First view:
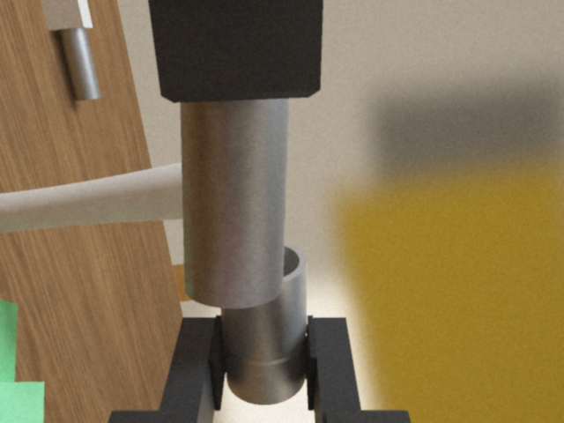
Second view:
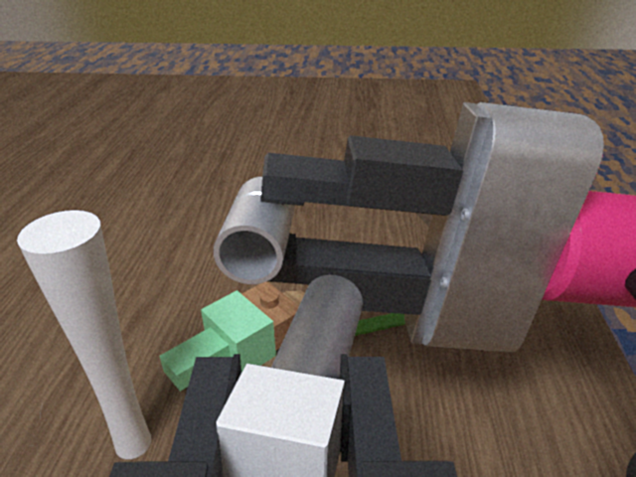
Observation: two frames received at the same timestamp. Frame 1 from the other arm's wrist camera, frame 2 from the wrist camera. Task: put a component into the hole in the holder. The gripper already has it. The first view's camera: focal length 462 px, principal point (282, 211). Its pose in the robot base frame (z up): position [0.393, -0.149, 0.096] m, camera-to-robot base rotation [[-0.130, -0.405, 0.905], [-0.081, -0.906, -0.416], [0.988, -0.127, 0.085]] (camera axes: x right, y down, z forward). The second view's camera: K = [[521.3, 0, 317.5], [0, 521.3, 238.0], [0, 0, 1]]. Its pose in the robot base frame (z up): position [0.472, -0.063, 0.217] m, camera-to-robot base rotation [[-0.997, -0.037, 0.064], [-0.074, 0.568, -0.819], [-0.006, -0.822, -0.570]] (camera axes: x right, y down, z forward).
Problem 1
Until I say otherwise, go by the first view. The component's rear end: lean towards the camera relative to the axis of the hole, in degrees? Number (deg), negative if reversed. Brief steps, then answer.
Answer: If it were straight, the component would be seen about 57° from end-on
It's seen about 66° from end-on
Its rear end leans 66 - 57 = 9° farther from the camera, so its tip points closer to the camera
Answer: -9
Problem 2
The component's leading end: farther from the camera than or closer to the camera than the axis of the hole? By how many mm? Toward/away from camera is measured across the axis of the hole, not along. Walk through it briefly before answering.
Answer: The first view: tip at (234, 286), hole at (262, 260)
The second view: tip at (333, 300), hole at (247, 255)
Let g be the gap along the axis, d the offset away from the first view's camera, and s the offset to the right in the first view
s ≈ -7.2 mm
In the first view it looks -5.2 mm out along the axis: 0.86 g + 0.5 d + 0.02 s = -5.2
In the second view it looks 34.1 mm across the axis (right is positive): -0.95 d - 0.3 s = 34.1
Solving: g = 13.7 mm, d = -33.6 mm
Answer: Closer, 33.6 mm
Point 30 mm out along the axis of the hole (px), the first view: (258, 162)
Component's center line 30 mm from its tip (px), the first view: (235, 145)
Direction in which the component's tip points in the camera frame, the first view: [-0.03, 0.96, 0.26]
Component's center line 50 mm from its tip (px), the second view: (298, 398)
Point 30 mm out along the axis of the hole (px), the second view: (230, 305)
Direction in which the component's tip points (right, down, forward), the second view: [0.22, -0.44, 0.87]
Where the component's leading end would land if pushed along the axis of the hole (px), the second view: (335, 278)
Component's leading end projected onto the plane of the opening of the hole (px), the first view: (237, 337)
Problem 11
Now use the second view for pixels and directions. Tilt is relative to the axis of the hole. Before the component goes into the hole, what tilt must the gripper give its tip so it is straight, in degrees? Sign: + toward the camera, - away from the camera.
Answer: +2°
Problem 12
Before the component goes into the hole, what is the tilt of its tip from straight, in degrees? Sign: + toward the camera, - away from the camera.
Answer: -2°
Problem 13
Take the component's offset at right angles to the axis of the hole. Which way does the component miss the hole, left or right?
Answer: right
